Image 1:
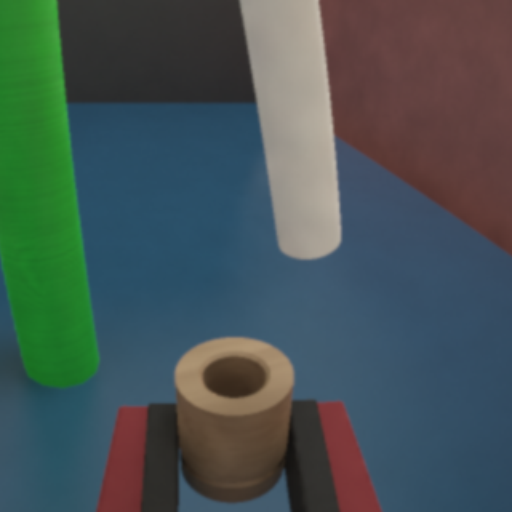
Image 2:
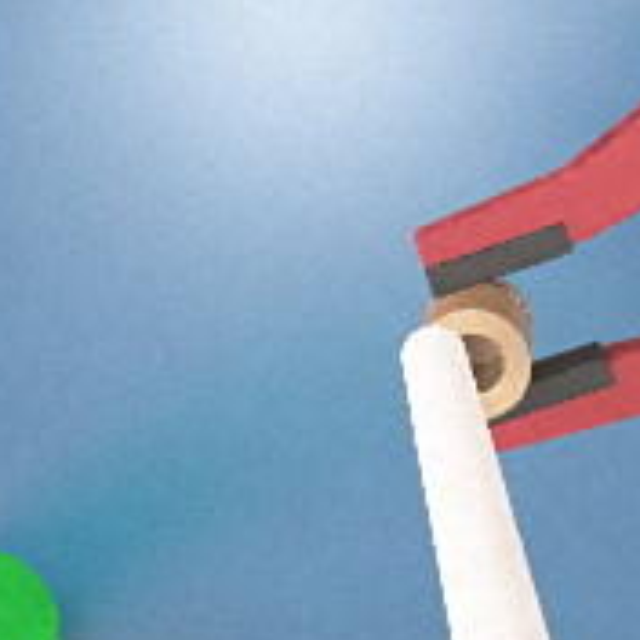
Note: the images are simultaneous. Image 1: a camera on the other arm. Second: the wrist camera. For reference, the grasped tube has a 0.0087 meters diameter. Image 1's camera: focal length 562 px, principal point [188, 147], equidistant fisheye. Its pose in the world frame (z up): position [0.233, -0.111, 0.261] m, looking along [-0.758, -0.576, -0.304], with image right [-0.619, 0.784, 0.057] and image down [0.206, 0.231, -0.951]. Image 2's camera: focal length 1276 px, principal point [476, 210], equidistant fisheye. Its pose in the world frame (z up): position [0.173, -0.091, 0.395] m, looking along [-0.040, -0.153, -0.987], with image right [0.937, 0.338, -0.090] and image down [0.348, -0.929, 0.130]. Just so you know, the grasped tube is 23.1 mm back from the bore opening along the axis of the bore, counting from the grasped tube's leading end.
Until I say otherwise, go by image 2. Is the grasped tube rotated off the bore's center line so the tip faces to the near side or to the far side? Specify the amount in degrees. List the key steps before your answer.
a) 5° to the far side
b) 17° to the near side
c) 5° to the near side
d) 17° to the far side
Tip at [433, 355]
50 mm back along its center line: [481, 560]
If it were straight, that would be at [395, 511]
The difference has a component of 36.4 px to the far side
At about 8.75 px/mm, that's 36.4 / 8.75 = 4.2 mm
Its back end leans asin(4.2 / 50) = 5° that way, so its tip points to the near side
Answer: c
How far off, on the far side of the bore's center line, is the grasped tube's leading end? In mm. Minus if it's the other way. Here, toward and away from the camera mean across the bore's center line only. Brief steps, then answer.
Image 2: tip at [433, 355], bore at [471, 366]
Image 1: tip at [309, 239], bore at [234, 373]
Let g be the gap along the axis, d the offset away from image 2's camera, and s the offset to the right in image 2
s ≈ -5.7 mm
In image 2 it looks -0.7 mm out along the axis: 0.33 g + 0.94 d + 0.04 s = -0.7
In image 1 it looks 18.3 mm out along the axis: 0.74 g + 0.28 d - 0.61 s = 18.3
Solving: g = 23.3 mm, d = -8.7 mm
Answer: -8.7
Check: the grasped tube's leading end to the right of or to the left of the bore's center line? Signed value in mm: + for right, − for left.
-5.7
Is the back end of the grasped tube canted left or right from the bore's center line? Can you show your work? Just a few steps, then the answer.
Tip at [433, 355]
50 mm back along its center line: [481, 560]
If it were straight, that would be at [395, 511]
The difference has a component of 94.2 px right
At about 9.91 px/mm, that's 94.2 / 9.91 = 9.5 mm
Its back end leans asin(9.5 / 50) = 11° that way, so its tip points left
Answer: right
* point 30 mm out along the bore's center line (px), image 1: [236, 198]
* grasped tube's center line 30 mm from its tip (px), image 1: [282, 25]
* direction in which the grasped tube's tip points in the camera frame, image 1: [0.20, 0.88, 0.43]
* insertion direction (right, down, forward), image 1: [0.03, 0.95, 0.32]
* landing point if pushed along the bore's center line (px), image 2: [445, 308]
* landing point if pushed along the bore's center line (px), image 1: [298, 366]
